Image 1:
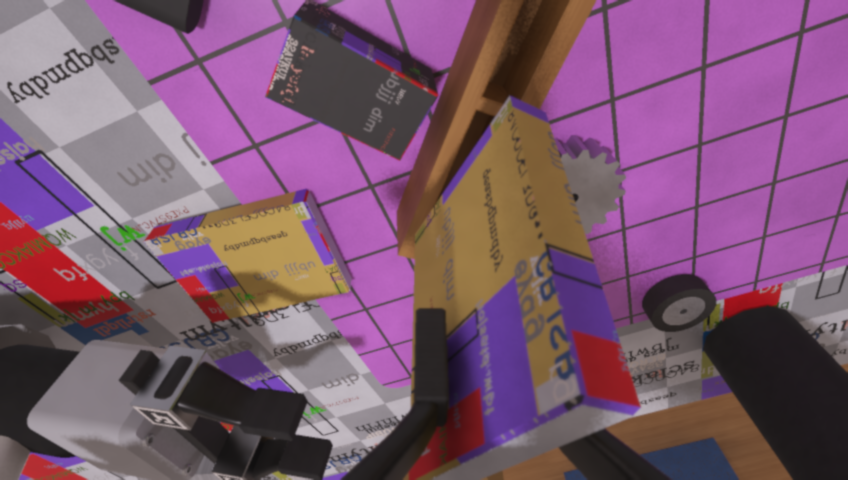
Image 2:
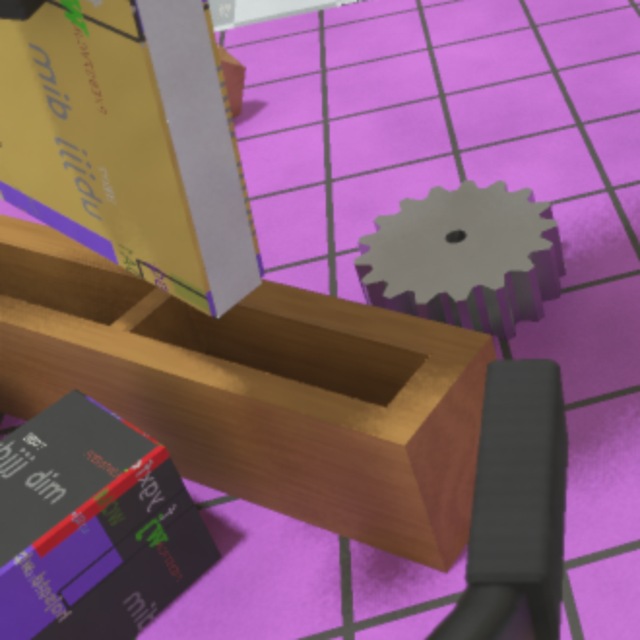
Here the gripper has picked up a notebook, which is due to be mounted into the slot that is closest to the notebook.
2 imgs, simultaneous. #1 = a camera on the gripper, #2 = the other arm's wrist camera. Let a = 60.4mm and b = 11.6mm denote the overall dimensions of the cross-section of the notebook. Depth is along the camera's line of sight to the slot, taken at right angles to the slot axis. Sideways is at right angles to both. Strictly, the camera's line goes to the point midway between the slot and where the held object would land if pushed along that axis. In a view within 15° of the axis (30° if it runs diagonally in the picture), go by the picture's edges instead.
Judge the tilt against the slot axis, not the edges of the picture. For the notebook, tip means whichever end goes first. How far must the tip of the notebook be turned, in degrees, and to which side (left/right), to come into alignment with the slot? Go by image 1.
7 degrees, left

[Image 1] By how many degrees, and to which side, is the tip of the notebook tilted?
7° to the right

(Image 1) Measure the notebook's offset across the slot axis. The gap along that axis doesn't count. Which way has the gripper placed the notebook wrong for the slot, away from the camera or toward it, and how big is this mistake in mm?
Toward the camera, 19.8 mm.

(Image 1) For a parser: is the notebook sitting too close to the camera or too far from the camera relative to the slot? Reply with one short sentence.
It is too close to the camera.

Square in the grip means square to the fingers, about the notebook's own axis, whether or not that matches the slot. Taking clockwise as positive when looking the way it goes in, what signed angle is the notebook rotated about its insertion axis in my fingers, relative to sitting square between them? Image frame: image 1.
26°

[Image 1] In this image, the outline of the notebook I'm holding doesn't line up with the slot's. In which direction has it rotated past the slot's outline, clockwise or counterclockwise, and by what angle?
Clockwise, 5°.

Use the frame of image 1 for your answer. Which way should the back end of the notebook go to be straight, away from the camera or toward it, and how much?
Toward the camera, 9 degrees.

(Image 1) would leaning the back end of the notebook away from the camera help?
no

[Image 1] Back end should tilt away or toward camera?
toward
